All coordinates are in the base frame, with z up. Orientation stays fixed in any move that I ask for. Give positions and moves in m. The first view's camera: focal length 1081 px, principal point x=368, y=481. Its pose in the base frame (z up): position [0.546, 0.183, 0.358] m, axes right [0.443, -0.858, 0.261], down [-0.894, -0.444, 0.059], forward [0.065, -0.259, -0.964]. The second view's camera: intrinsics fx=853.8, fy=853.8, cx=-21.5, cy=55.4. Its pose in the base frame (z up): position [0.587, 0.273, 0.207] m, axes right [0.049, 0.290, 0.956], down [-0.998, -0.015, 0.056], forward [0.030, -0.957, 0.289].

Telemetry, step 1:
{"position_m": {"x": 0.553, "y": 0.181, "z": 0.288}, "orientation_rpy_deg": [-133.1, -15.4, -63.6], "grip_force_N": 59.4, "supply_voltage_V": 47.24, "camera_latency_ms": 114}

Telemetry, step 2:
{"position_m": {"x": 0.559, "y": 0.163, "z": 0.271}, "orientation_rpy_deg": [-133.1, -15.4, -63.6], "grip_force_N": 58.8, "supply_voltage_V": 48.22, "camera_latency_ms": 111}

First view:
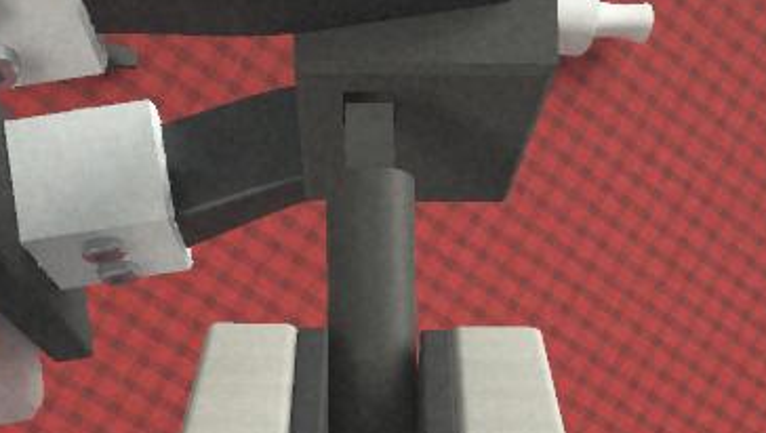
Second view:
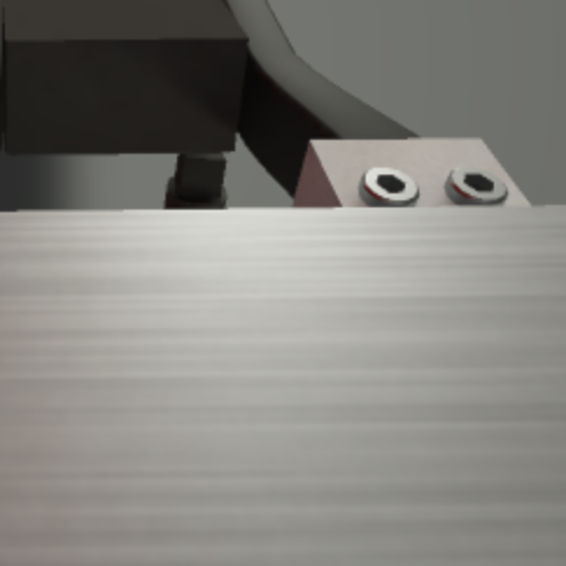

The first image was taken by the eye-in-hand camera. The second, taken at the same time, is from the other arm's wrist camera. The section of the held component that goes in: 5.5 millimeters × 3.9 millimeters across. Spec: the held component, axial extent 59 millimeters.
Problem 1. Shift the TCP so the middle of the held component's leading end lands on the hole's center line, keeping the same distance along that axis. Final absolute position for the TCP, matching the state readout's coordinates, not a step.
{"x": 0.559, "y": 0.161, "z": 0.267}
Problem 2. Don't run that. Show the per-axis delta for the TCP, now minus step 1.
{"x": 0.006, "y": -0.018, "z": -0.017}
